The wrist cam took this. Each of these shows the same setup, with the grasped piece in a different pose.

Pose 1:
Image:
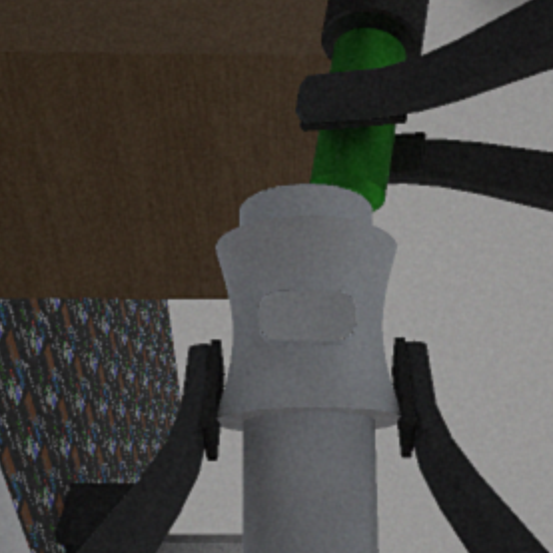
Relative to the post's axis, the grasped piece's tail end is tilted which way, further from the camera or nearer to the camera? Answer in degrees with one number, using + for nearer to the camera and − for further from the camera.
-5.8
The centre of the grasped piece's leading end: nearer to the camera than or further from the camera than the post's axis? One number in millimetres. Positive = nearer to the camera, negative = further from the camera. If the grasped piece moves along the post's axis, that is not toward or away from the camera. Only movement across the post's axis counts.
9
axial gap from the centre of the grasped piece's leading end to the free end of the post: 9 mm

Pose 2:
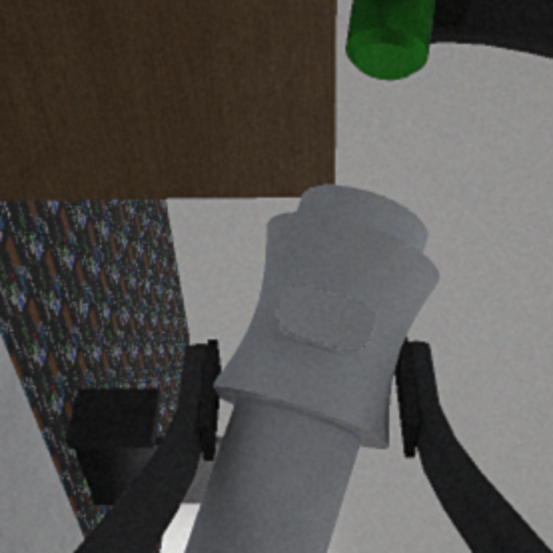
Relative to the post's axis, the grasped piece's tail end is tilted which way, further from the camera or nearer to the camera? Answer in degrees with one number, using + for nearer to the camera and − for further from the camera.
-0.3
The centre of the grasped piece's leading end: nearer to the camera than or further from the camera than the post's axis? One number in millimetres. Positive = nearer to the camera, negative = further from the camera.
-7
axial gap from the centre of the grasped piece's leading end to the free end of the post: 31 mm

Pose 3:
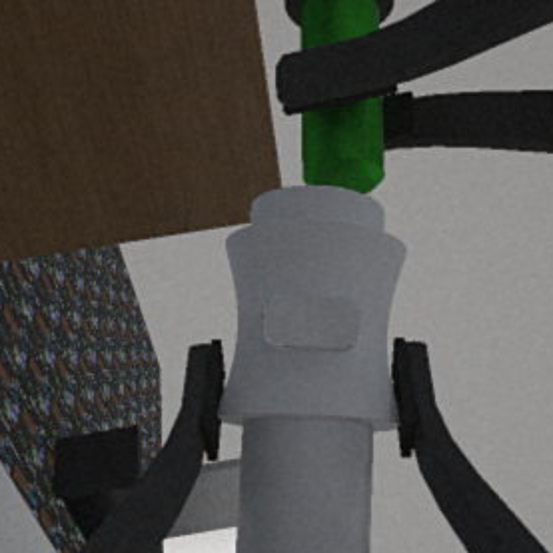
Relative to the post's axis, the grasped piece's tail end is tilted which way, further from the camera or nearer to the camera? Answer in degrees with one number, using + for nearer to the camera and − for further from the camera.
-2.8
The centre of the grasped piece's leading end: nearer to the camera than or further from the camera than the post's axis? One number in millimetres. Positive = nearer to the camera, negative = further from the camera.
1
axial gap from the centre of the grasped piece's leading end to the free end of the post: 6 mm
